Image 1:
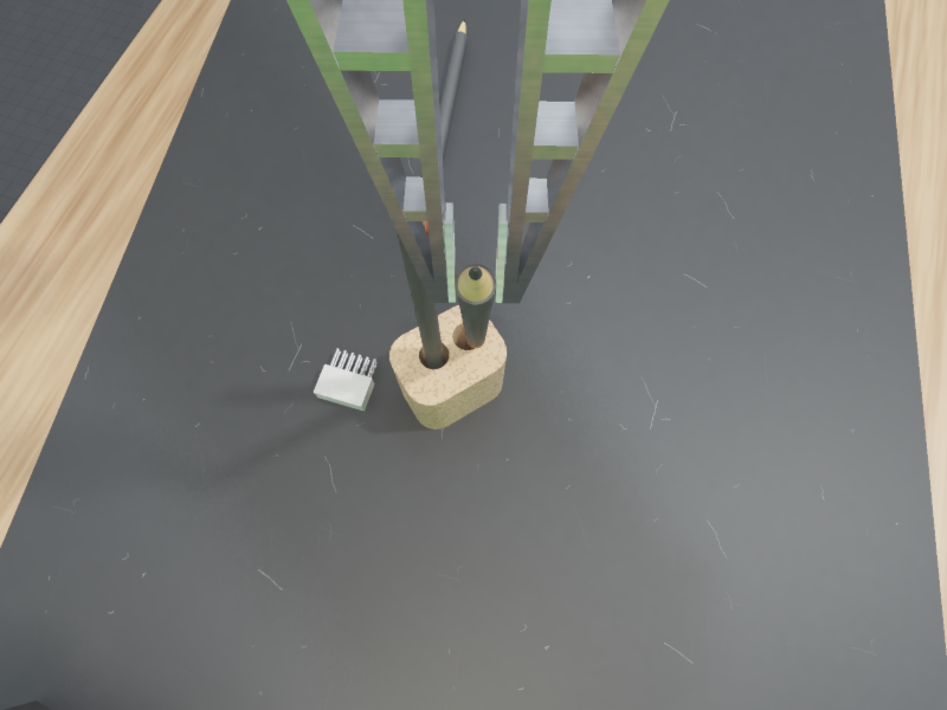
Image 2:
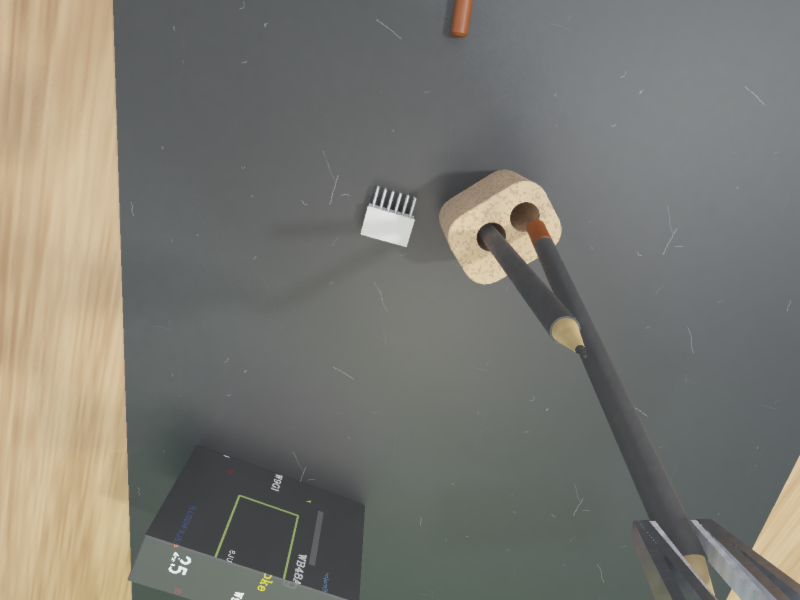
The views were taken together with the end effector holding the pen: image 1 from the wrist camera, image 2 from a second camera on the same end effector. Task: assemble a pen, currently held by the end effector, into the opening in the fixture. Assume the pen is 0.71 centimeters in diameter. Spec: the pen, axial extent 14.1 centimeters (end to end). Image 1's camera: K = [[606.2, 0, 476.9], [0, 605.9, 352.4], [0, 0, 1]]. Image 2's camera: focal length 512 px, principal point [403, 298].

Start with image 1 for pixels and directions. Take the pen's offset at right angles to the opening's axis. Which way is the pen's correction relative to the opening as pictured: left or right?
Left
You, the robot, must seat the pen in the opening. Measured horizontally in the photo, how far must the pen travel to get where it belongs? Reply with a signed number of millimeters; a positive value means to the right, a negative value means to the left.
-3.2 mm
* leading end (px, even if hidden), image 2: [535, 226]
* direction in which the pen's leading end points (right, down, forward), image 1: [0.00, 0.05, 1.00]
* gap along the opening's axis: 4.0 mm
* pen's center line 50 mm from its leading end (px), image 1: [475, 327]
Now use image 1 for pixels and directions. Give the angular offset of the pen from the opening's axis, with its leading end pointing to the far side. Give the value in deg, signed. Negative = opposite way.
17
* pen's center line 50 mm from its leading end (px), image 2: [571, 306]
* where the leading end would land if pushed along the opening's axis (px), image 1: [475, 343]
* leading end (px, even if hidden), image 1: [475, 339]
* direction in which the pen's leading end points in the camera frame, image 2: [-0.03, -0.61, 0.79]
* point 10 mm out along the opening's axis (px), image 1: [467, 326]
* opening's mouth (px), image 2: [524, 217]
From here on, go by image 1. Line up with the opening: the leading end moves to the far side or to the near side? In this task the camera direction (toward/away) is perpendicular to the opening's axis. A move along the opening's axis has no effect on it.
far side
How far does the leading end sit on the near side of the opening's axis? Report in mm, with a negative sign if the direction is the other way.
3.0
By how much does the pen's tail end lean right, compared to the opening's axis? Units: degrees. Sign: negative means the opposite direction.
0
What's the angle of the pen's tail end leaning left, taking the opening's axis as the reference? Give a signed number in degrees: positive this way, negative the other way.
0
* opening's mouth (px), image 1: [467, 336]
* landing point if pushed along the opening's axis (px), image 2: [532, 224]
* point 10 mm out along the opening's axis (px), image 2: [531, 222]
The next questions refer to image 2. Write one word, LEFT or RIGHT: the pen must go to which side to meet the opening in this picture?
LEFT
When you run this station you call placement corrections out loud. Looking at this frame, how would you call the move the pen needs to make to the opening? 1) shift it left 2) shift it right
1
